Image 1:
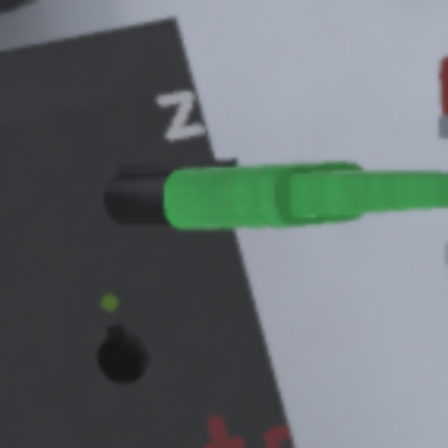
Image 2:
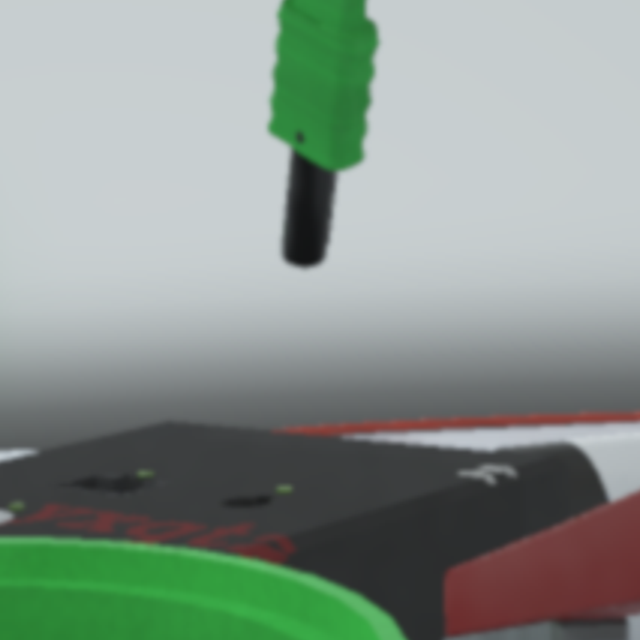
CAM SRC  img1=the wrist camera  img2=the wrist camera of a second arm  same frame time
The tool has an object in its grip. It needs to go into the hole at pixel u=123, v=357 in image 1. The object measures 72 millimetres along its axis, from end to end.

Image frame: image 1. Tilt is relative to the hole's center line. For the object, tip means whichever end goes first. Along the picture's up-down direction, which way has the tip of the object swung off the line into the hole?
Upward
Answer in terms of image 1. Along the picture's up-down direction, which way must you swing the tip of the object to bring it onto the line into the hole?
Downward
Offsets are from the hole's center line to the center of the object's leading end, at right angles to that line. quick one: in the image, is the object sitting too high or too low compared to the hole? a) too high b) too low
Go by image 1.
a
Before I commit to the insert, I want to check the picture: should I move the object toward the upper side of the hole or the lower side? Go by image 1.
Move it toward the lower side in the picture.
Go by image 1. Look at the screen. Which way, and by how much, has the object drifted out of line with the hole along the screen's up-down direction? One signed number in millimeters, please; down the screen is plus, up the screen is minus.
-12.1 mm
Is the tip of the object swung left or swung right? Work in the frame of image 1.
It's swung left.
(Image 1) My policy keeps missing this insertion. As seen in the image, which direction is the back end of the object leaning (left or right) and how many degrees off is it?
Right, 28.9 degrees
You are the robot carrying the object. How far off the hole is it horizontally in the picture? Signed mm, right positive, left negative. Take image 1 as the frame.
-3.2 mm
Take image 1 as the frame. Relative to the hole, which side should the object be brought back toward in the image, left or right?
Right
